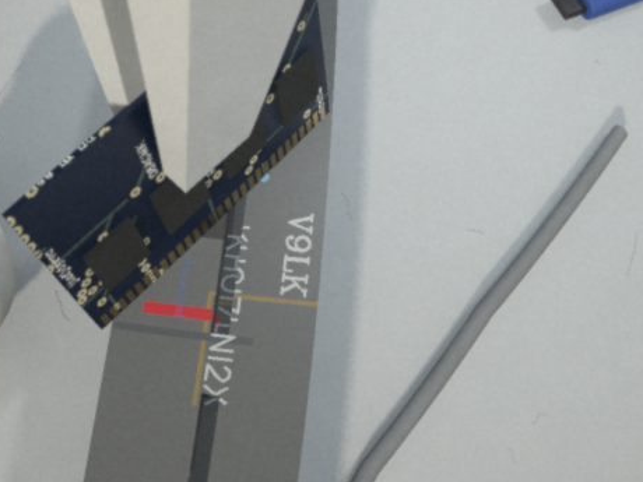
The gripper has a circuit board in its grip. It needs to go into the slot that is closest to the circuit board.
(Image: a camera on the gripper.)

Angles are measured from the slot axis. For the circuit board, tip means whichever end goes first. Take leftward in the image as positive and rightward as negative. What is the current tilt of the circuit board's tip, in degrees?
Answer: -6°
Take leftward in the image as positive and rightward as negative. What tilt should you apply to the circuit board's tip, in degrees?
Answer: 6°
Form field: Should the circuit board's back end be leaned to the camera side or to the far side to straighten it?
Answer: The back end should be leaned 10° to the camera side.
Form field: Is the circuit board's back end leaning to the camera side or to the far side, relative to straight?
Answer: The back end leans 10° to the far side.
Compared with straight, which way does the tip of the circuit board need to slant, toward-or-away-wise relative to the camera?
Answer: Away from the camera
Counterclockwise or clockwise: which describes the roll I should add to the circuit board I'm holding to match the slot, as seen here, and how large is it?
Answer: Counterclockwise, 37°.
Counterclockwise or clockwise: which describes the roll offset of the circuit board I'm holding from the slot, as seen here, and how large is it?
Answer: Clockwise, 37°.
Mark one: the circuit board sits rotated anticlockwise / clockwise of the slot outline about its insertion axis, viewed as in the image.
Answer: clockwise
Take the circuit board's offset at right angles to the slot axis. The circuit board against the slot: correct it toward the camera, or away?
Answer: away
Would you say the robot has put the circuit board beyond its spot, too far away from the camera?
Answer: No
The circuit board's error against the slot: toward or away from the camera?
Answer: Toward
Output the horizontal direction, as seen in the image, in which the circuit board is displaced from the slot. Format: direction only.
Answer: left
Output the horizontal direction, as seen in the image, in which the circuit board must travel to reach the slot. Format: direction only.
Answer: right
